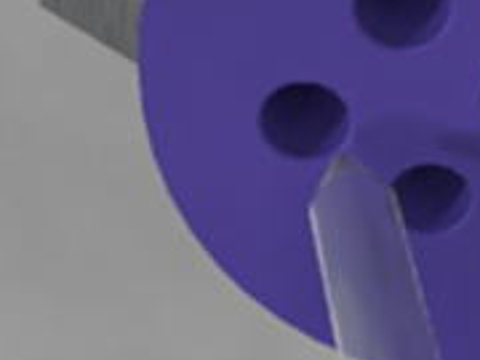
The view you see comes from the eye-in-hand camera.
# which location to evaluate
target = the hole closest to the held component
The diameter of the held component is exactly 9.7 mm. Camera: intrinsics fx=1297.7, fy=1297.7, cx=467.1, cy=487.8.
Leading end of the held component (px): (342, 162)
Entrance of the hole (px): (305, 123)
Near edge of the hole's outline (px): (305, 83)
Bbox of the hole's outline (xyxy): [260, 83, 351, 161]
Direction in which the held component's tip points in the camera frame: [-0.20, -0.75, 0.62]
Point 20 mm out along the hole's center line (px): (303, 231)
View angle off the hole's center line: 34°
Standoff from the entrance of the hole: 6.8 mm
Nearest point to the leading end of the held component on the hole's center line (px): (304, 158)
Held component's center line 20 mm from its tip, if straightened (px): (343, 277)
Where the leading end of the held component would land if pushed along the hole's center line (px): (342, 127)

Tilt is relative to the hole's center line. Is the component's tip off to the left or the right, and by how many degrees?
The left, 8°

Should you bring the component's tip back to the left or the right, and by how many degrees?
The right, 8°

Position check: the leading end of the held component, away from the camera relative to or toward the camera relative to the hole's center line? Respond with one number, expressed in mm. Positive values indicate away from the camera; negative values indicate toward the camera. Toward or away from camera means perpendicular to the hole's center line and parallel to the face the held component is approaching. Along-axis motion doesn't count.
0.3
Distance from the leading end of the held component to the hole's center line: 4.3 mm
